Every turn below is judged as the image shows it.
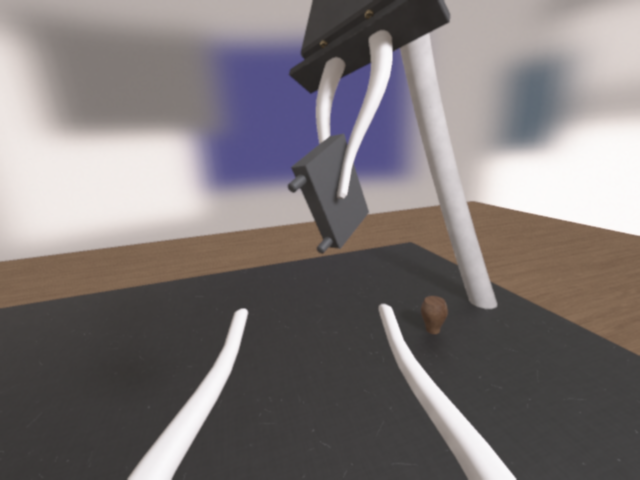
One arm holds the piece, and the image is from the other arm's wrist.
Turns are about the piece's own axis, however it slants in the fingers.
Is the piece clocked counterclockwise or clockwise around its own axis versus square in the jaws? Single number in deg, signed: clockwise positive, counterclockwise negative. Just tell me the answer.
6.9
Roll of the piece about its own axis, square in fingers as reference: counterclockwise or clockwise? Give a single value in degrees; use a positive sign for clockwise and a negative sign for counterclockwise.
6.9
